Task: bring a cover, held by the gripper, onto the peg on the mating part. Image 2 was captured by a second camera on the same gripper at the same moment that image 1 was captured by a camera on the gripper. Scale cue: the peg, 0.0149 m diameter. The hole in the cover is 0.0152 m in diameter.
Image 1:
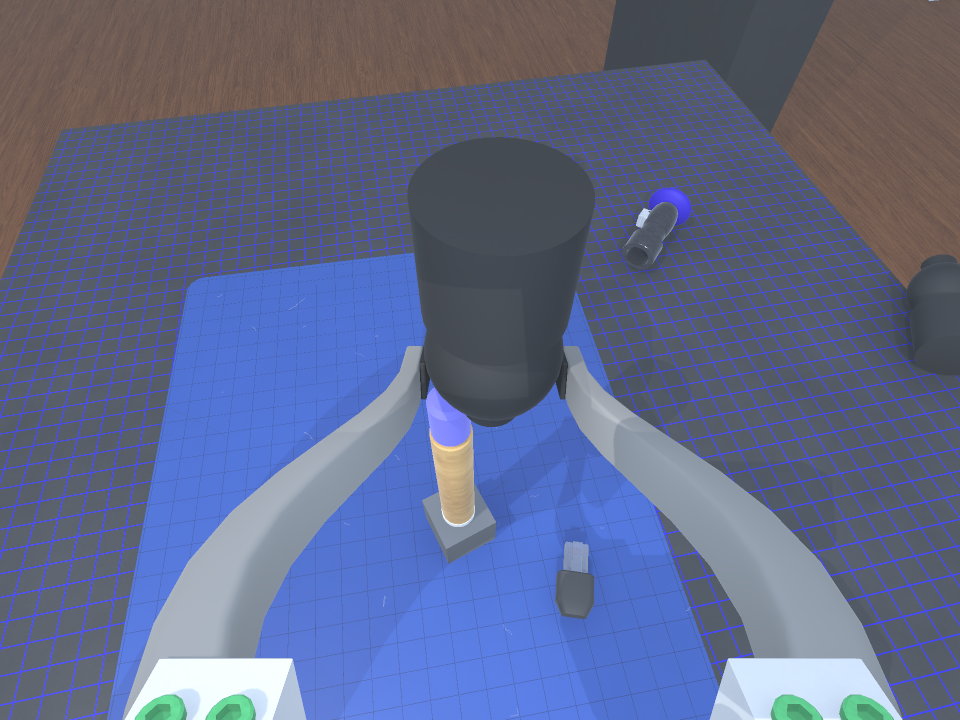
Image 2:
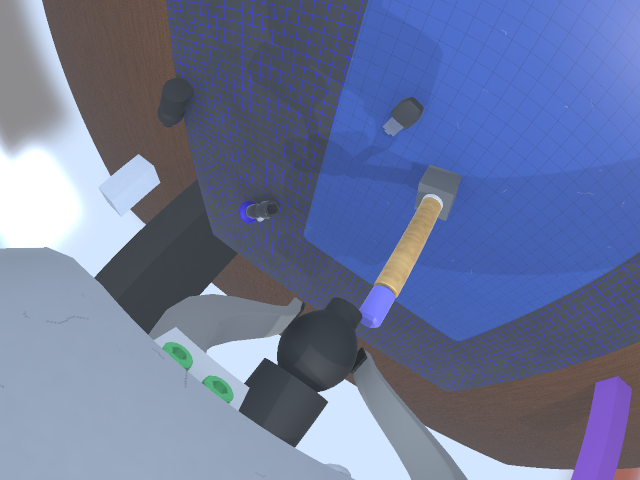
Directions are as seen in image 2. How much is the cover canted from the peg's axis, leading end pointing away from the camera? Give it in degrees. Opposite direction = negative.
-1
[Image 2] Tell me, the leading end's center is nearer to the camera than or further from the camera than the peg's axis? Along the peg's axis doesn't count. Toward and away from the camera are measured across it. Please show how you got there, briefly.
Image 2: leading end at (347, 308), peg at (366, 322)
Image 1: leading end at (490, 401), peg at (447, 398)
Let g be the gap along the axis, d the offset away from image 2's camera, and s the offset to the right in image 2
s ≈ -13.3 mm
In image 2 it looks -1.0 mm out along the axis: 0.93 g + 0.37 d + 0.02 s = -1.0
In image 1 it looks -2.3 mm out along the axis: 0.51 g + 0.85 d - 0.14 s = -2.3
Solving: g = 1.5 mm, d = -5.8 mm
=> Nearer
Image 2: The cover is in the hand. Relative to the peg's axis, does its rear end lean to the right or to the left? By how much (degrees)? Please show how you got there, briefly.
Leading end at (347, 308)
50 mm back along its center line: (292, 384)
If it were straight, that would be at (293, 385)
The difference has a component of 1.3 px to the left
At about 2.03 px/mm, that's 1.3 / 2.03 = 0.6 mm
Its rear end leans asin(0.6 / 50) = 1° that way, so its leading end points to the right
=> Left, 1°
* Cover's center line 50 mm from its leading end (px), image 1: (495, 299)
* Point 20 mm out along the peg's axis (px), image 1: (444, 364)
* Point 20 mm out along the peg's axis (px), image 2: (348, 351)
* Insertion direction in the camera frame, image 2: [0.55, -0.68, 0.49]
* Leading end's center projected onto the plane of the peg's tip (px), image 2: (348, 306)
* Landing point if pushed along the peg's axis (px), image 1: (490, 403)
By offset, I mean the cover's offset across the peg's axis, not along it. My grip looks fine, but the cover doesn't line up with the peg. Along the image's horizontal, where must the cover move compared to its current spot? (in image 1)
To the left of it.
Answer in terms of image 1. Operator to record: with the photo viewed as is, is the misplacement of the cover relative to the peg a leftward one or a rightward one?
Rightward
